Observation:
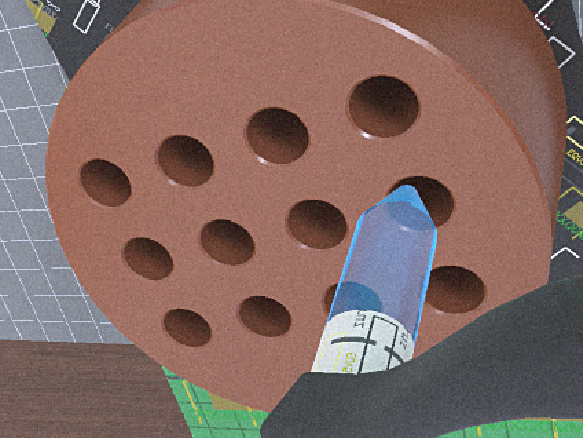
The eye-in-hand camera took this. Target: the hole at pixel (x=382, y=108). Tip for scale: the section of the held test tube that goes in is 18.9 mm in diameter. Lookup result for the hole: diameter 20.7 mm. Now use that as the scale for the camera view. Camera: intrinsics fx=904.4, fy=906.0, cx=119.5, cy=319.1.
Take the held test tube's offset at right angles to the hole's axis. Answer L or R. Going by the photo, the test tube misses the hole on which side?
R

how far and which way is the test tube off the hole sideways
14.0 mm right

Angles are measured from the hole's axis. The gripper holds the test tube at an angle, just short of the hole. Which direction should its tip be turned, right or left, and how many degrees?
Right, 2 degrees

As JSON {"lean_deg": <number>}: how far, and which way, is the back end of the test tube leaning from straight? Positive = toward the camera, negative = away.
{"lean_deg": -2}

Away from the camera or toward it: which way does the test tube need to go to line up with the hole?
away

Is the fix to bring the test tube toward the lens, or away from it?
Away from the lens, 10.8 mm.

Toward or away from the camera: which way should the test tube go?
Away from the camera
